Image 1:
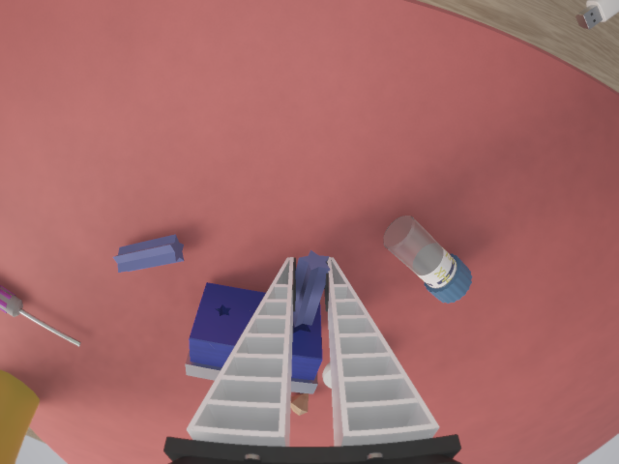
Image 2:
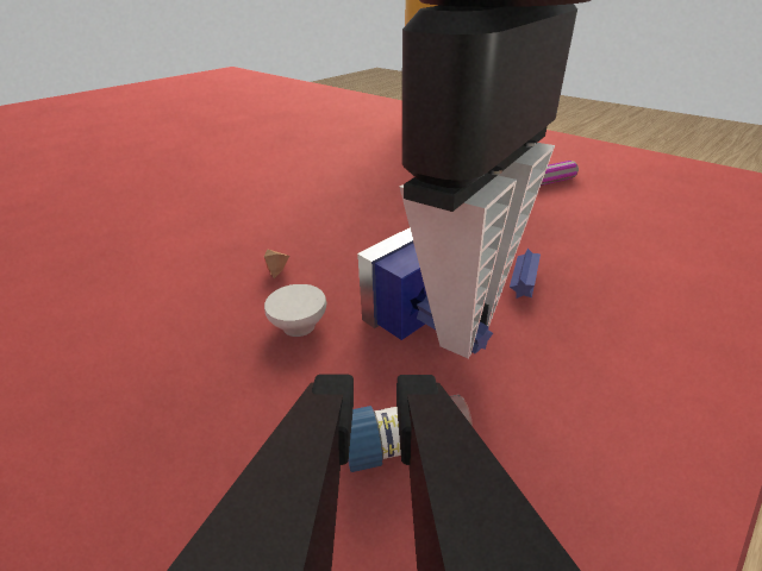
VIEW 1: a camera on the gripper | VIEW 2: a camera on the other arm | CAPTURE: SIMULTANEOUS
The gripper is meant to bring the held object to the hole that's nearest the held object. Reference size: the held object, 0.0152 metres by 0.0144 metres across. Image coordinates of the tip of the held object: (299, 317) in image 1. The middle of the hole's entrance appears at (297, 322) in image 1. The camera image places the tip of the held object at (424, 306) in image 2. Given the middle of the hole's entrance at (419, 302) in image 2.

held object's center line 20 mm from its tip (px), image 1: (307, 290)
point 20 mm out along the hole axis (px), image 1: (304, 296)
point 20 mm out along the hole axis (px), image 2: (447, 318)
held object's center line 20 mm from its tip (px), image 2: (453, 323)
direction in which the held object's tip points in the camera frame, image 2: [-0.69, -0.41, 0.60]
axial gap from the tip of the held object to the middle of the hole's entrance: 4.4 mm
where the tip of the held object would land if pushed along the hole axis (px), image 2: (418, 302)
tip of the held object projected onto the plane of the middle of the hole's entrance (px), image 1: (298, 322)
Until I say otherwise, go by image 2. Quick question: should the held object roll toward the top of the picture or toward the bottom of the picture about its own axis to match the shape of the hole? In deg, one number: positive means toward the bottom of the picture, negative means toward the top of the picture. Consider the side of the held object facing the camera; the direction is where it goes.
0.0
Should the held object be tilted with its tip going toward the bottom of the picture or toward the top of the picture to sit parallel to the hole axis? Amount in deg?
0.2° up
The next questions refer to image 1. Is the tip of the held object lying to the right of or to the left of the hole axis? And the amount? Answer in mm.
0.6 mm right
